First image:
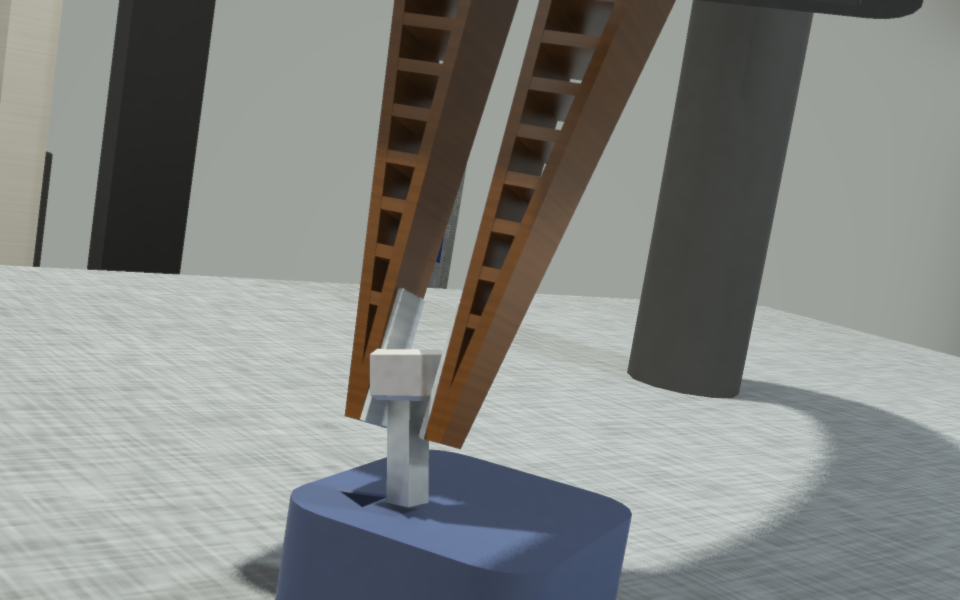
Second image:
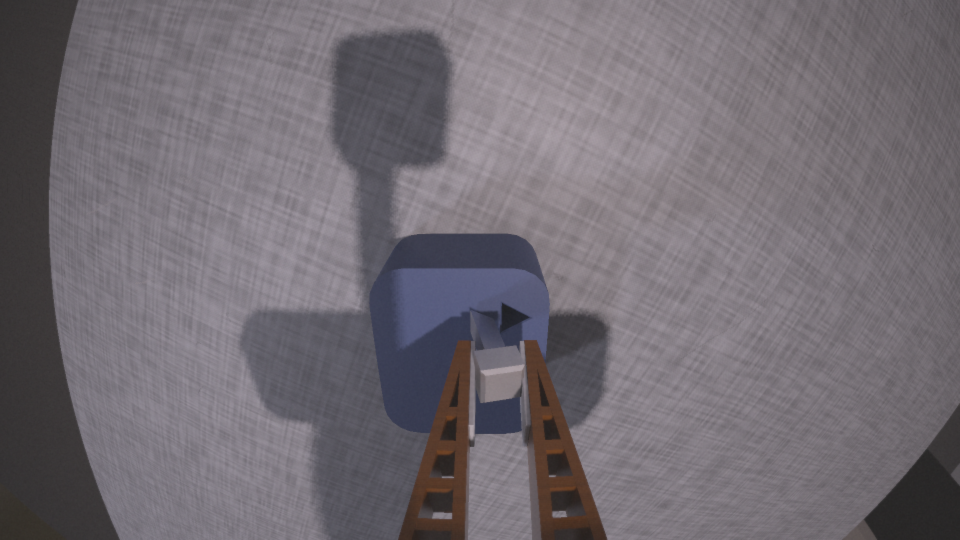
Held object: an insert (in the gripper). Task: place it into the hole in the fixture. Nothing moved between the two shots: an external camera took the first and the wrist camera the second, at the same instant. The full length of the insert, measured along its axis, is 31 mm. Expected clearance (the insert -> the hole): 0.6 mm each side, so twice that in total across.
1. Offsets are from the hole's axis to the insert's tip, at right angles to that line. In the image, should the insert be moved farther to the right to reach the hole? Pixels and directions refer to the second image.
Yes
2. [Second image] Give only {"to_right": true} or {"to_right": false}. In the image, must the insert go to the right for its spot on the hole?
{"to_right": true}
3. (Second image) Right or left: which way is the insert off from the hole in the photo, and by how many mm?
Left, 10.3 mm
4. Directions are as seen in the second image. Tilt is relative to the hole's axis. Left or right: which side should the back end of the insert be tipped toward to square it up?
Left
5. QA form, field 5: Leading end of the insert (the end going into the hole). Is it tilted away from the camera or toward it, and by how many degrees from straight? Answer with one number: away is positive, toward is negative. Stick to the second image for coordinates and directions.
-6°
